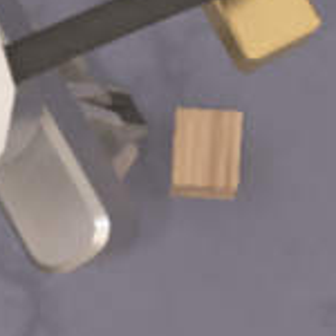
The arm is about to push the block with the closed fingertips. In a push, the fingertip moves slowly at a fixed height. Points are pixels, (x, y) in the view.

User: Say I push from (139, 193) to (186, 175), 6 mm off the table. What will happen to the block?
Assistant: It slides, and turns counterclockwise by about 25° (seen from above).
